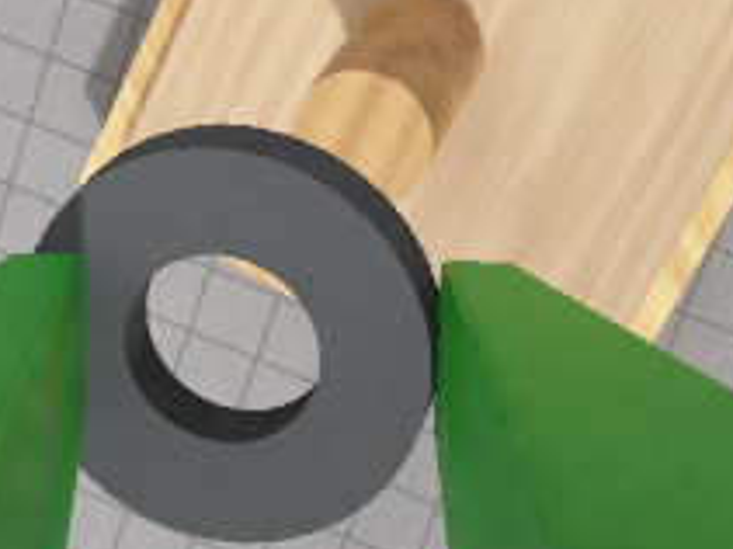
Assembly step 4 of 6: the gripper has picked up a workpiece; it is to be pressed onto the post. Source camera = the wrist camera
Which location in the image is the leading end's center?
(240, 319)
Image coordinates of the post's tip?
(361, 140)
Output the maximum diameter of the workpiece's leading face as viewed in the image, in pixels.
415
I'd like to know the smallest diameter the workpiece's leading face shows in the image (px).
366
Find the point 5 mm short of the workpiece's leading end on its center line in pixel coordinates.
(223, 346)
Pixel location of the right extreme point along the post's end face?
(432, 146)
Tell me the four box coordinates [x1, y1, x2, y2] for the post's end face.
[290, 71, 432, 208]
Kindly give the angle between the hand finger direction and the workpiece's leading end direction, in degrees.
15
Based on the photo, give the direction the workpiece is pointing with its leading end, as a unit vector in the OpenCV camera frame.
[0.25, -0.28, 0.93]
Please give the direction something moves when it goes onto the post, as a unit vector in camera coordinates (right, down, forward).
[0.25, -0.28, 0.93]
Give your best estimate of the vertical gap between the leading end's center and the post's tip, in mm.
43.0
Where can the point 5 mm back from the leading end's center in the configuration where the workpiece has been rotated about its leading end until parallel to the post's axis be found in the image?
(223, 346)
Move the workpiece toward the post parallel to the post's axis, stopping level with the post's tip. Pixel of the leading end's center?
(361, 134)
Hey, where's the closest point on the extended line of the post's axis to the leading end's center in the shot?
(240, 326)
